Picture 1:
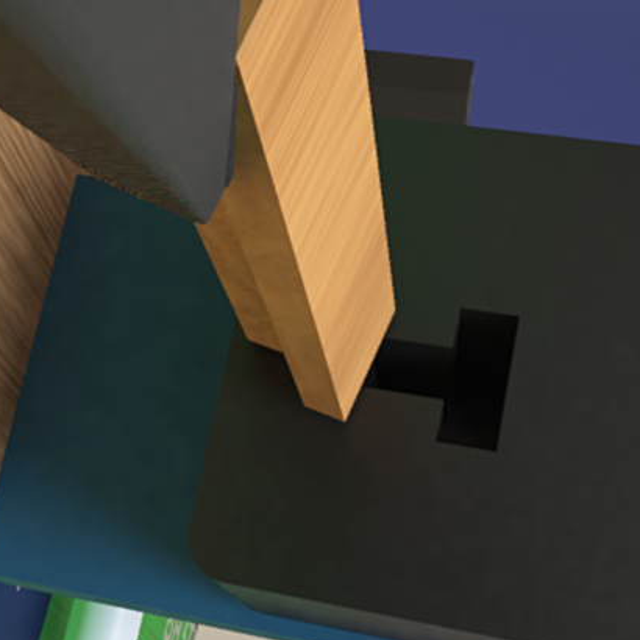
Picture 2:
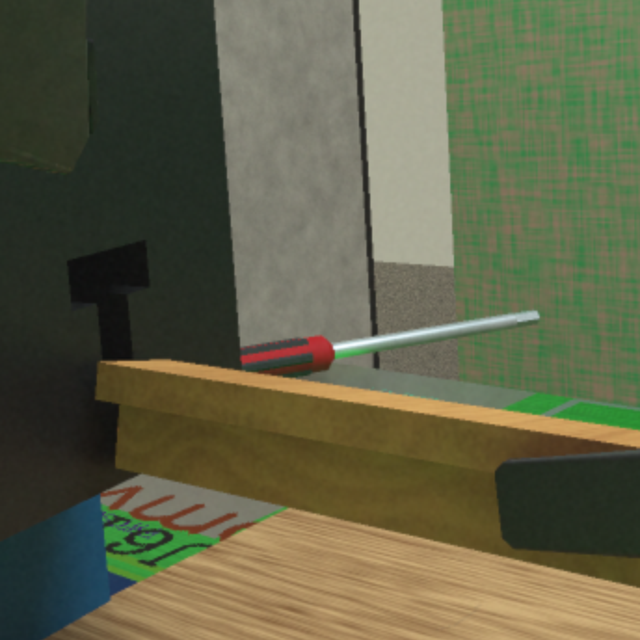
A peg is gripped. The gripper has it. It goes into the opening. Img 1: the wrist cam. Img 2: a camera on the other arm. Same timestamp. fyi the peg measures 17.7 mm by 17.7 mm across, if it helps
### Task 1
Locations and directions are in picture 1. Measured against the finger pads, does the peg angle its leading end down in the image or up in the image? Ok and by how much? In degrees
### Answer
down, 1°

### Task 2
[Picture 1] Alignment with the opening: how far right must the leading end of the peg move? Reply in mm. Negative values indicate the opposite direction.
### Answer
16.6

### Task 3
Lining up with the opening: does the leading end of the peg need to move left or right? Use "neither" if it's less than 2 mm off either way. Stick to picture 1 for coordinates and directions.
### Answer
right

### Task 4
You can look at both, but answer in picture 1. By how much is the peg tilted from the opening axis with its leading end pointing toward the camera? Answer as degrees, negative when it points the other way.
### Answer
2

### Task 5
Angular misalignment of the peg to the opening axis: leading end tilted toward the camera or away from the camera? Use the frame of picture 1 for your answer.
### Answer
toward

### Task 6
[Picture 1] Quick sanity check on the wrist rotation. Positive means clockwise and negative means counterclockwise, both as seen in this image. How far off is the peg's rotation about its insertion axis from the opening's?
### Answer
13°

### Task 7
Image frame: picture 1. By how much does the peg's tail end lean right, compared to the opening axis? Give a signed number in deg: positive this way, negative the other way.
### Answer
-1

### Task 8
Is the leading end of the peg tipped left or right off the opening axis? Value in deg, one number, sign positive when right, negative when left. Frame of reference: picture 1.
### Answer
1

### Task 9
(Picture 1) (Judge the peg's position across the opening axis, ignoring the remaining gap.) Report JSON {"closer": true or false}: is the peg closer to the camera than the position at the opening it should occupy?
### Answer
{"closer": false}

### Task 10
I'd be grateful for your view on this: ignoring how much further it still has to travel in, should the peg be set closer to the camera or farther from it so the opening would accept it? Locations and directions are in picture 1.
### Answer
closer
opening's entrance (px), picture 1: (436, 371)
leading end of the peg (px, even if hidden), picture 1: (312, 344)
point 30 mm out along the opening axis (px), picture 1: (438, 297)
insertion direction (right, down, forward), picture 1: [0.17, 0.25, 0.95]
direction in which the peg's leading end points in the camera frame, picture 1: [0.19, 0.28, 0.94]
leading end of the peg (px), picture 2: (127, 413)
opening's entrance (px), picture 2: (113, 308)
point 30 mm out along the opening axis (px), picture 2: (264, 320)
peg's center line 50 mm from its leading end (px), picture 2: (394, 464)
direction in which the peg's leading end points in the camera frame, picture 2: [-0.74, -0.08, 0.66]
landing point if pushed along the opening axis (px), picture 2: (120, 412)
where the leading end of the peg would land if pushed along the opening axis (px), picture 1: (313, 348)

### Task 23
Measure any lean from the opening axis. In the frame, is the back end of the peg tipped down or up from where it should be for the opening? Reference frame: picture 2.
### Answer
down

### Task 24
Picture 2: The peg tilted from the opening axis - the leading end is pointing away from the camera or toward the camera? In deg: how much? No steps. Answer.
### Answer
away, 1°

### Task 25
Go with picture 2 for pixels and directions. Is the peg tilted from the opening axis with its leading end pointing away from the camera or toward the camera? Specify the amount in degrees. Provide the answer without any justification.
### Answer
away, 1°
